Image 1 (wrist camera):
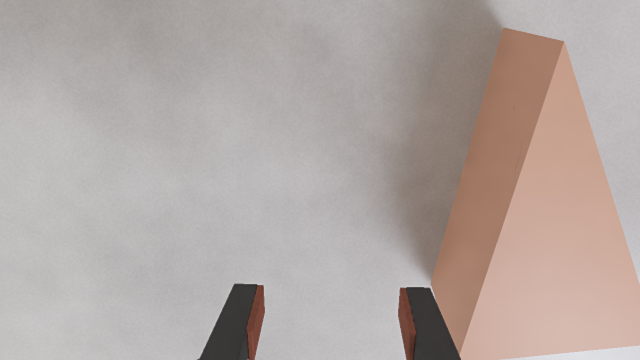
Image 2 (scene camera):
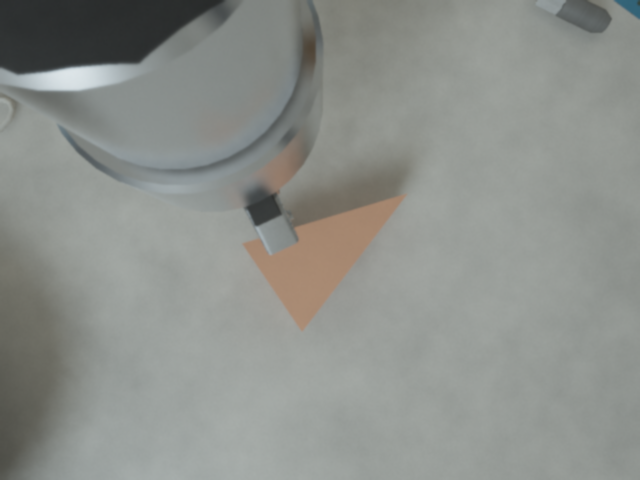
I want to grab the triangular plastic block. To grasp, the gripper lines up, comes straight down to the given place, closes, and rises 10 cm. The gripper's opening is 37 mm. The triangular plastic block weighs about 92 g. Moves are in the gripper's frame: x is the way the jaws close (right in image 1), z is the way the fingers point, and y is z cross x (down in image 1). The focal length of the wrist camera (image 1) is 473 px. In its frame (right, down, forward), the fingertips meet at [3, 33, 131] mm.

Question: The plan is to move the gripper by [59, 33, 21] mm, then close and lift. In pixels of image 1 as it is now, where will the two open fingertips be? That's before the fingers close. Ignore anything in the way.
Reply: [448, 343] and [557, 345]

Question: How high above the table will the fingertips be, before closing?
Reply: 21 mm

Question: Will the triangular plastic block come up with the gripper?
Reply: No
